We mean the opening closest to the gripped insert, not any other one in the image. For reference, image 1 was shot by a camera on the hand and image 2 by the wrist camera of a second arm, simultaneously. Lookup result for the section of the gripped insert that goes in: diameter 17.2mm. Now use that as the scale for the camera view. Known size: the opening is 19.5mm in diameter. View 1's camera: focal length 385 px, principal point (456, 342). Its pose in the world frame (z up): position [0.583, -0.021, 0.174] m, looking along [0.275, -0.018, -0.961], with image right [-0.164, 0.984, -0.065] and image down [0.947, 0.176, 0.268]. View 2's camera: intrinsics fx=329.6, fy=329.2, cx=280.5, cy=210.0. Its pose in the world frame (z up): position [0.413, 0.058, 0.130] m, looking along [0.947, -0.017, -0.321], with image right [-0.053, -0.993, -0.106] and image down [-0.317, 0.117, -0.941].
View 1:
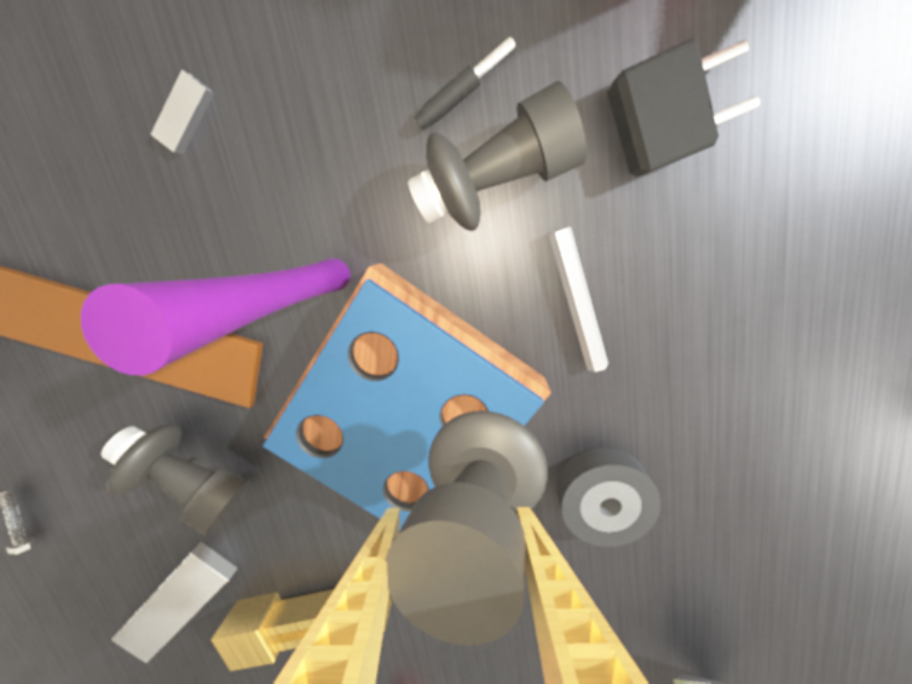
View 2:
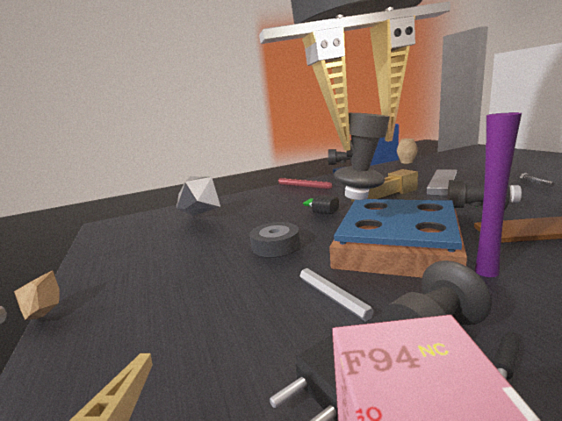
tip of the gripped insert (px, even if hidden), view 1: (492, 445)
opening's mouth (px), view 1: (464, 417)
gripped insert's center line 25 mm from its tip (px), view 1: (480, 485)
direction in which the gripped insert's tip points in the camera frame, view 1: [0.23, -0.21, 0.95]
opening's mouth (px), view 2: (368, 224)
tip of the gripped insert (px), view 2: (356, 196)
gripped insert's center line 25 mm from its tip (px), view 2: (361, 164)
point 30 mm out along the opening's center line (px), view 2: (367, 188)
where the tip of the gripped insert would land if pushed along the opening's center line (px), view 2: (357, 227)
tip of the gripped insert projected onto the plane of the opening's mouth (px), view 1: (490, 412)

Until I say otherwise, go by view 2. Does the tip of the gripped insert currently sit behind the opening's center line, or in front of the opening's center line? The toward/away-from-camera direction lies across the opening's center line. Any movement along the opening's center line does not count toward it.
in front

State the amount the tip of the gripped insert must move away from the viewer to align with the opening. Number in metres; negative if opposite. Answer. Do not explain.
0.007

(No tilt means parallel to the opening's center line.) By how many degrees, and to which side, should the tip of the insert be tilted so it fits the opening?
10° to the right

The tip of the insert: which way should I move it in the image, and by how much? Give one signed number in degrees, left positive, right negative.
-10°

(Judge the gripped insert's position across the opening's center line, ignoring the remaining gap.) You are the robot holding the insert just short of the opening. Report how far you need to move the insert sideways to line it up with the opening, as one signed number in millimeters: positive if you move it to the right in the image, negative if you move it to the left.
+9 mm

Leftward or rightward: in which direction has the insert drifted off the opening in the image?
Leftward
